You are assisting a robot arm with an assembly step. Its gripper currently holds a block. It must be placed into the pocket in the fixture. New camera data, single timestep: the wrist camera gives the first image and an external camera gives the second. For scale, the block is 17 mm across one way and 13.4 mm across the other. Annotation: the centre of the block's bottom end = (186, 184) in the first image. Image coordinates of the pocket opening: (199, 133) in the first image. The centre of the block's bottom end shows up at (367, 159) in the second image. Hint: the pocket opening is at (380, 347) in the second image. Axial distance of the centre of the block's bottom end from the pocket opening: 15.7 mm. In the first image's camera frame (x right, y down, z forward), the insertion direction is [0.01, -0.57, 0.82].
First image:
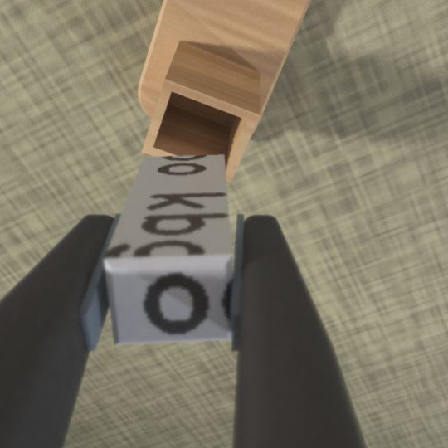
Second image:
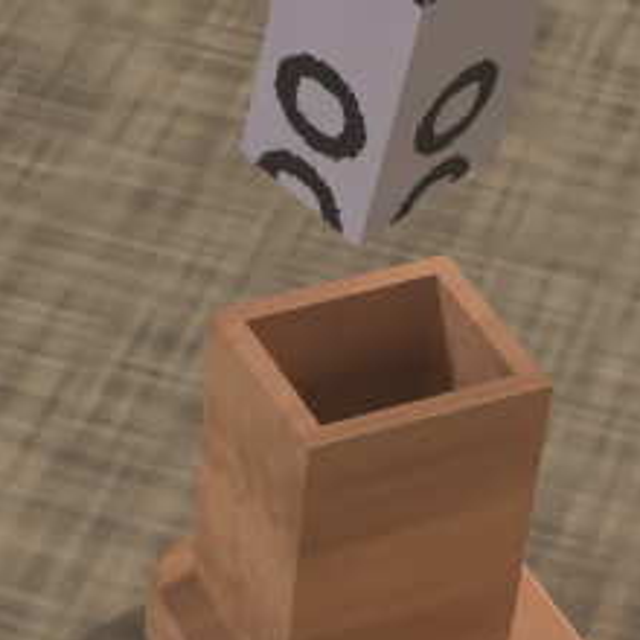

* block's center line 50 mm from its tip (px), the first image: (173, 288)
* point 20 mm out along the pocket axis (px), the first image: (191, 173)
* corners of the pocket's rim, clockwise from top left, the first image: (171, 91), (247, 120), (225, 173), (152, 147)
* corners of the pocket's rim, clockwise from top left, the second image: (244, 320), (436, 273), (517, 375), (320, 426)
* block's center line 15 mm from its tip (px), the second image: (403, 25)
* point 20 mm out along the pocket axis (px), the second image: (403, 151)
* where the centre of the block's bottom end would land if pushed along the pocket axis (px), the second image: (351, 311)
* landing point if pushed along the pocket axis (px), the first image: (192, 153)

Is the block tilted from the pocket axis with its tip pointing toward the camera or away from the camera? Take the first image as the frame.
away

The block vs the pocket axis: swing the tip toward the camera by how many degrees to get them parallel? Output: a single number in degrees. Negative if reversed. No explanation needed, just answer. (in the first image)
12

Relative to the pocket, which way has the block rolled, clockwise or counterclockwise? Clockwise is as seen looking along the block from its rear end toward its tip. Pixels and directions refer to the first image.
counterclockwise

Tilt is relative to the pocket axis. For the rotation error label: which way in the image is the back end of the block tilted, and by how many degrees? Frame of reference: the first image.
Right, 2°

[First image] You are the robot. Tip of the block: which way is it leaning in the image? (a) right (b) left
b

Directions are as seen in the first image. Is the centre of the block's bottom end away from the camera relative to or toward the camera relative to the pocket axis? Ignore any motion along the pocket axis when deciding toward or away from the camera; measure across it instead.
away

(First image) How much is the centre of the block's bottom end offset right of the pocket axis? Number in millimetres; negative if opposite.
-1

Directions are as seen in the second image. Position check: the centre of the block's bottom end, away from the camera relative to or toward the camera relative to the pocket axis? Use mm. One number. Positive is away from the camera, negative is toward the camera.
5

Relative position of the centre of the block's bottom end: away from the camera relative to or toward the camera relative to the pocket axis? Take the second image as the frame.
away
